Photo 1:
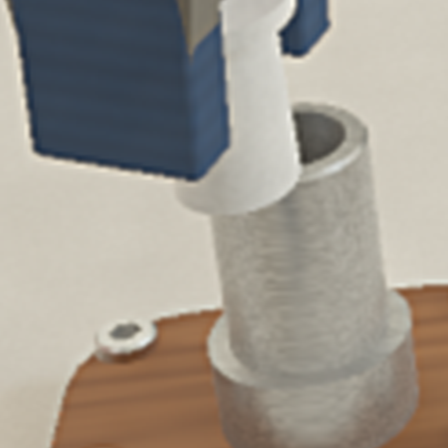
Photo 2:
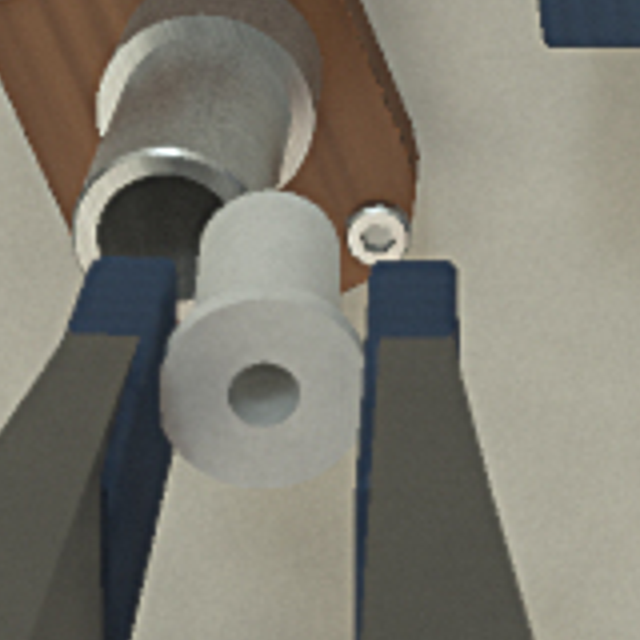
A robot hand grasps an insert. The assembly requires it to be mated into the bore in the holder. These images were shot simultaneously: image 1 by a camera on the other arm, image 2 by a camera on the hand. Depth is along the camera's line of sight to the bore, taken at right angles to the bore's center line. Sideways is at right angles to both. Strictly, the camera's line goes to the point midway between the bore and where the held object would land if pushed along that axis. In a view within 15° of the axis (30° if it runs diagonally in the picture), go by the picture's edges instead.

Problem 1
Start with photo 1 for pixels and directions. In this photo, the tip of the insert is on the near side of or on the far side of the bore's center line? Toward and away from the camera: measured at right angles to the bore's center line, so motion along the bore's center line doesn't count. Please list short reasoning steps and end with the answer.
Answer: Photo 1: leading end at [237, 178], bore at [284, 140]
Photo 2: leading end at [269, 254], bore at [167, 238]
Let g be the gap along the axis, d the offset away from photo 1's camera, and s the offset to the right in photo 1
s ≈ -4.7 mm
In photo 1 it looks -2.8 mm out along the axis: 0.88 g + 0.48 d + 0.01 s = -2.8
In photo 2 it looks 8.3 mm across the axis (right is positive): -0.7 d - 0.71 s = 8.3
Solving: g = 0.7 mm, d = -7.1 mm
=> Near side
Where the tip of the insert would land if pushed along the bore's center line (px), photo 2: [270, 250]
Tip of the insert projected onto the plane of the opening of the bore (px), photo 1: [238, 184]
